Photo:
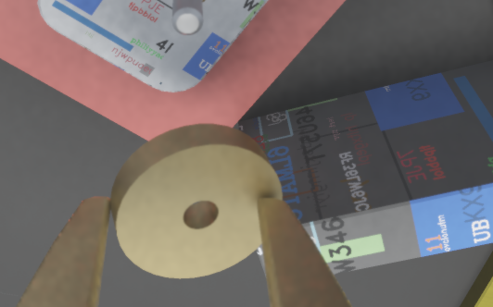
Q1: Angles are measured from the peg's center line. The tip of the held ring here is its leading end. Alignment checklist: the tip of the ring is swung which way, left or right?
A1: left
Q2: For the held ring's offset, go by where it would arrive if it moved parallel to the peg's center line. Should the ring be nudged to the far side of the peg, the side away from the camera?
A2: No
